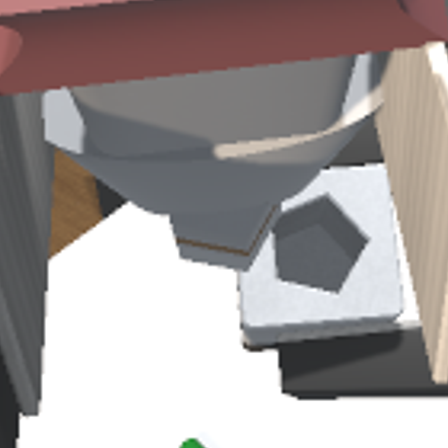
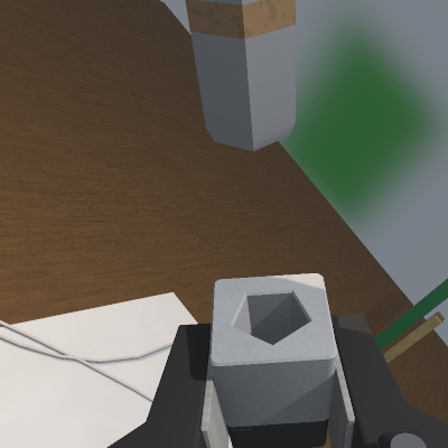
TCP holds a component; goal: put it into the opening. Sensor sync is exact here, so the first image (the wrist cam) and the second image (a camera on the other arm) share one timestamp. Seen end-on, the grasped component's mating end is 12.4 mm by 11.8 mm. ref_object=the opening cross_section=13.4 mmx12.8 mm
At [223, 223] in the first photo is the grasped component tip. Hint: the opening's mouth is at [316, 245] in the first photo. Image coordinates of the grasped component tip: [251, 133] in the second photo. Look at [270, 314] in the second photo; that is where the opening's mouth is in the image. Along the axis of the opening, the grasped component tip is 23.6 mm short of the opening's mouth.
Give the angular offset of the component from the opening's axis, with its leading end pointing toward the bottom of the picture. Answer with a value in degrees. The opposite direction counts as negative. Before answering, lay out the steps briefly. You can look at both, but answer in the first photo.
Leading end at [223, 223]
50 mm back along its center line: [212, 80]
If it were straight, that would be at [212, 80]
The difference has a component of 0.0 px toward the bottom of the picture
At about 13.05 px/mm, that's 0.0 / 13.05 = 0.0 mm
Its tail end leans asin(0.0 / 50) = 0° that way
So: 0

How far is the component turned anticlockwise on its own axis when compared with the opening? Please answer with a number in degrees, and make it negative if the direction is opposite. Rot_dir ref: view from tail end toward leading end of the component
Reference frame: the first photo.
2

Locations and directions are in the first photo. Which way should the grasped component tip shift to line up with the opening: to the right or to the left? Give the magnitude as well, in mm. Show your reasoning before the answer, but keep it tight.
Leading end at [223, 223], opening at [316, 245]
Gap along the axis ≈ 23.6 mm
Pushed straight in, it lands at [226, 260]
Its miss has a component of 90.2 px to the left
Scale that way ≈ 7.44 px/mm
Offset = 90.2 / 7.44 = 12.1 mm
So: 12.1 mm right
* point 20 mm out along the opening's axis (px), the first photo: [327, 213]
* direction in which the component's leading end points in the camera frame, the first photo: [0.02, 0.29, 0.96]
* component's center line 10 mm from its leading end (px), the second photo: [244, 43]
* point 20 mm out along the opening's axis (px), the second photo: [263, 202]
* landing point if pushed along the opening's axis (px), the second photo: [262, 270]
